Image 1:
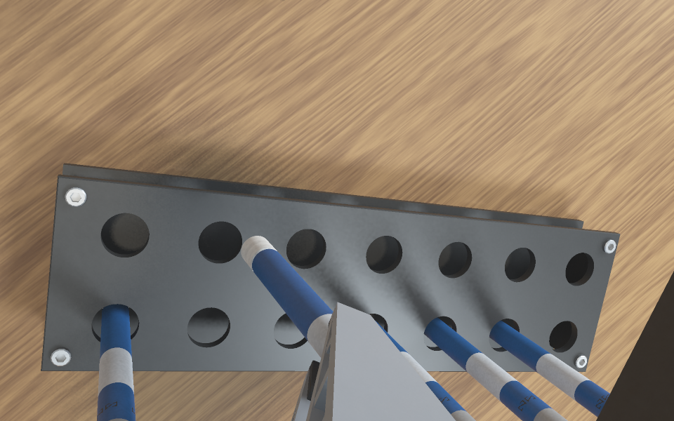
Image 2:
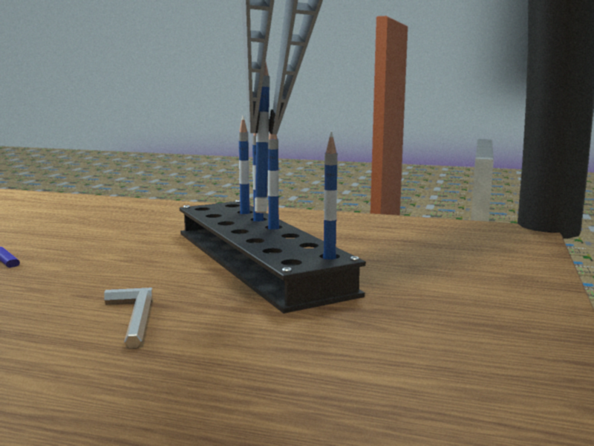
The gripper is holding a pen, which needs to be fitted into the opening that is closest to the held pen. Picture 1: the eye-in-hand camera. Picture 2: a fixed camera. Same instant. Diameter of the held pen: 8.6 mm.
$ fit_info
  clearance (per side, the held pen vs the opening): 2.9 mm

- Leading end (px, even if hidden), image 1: (254, 248)
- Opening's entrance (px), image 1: (220, 242)
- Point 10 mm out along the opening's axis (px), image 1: (225, 251)
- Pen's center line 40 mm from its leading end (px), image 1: (309, 312)
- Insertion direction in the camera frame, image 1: [-0.33, -0.22, 0.92]
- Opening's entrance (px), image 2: (272, 250)
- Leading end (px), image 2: (260, 212)
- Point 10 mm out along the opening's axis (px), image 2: (272, 237)
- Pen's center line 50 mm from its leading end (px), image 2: (262, 140)
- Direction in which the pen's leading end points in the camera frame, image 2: [-0.03, 1.00, 0.08]
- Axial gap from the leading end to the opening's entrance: 27.9 mm
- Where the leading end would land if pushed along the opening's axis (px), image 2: (261, 250)
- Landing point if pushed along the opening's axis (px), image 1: (236, 225)
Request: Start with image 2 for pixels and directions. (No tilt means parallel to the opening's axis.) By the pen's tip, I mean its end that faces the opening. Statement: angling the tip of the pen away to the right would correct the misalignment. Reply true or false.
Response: true
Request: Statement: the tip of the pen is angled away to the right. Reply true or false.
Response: false
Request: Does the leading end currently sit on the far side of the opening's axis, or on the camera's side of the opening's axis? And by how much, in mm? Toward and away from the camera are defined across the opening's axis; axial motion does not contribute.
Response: Far side, 1.4 mm
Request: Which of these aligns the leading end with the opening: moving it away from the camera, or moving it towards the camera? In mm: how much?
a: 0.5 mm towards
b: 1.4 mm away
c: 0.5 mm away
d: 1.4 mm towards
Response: d
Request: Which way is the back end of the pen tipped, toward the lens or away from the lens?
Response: Away from the lens
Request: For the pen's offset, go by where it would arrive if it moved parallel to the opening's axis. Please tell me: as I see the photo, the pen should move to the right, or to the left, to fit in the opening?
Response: To the right
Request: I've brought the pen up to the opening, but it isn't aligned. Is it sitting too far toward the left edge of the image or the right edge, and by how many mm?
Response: The left edge, 7.7 mm
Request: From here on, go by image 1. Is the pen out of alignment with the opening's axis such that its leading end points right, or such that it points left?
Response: Left
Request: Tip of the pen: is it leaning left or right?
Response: Left.
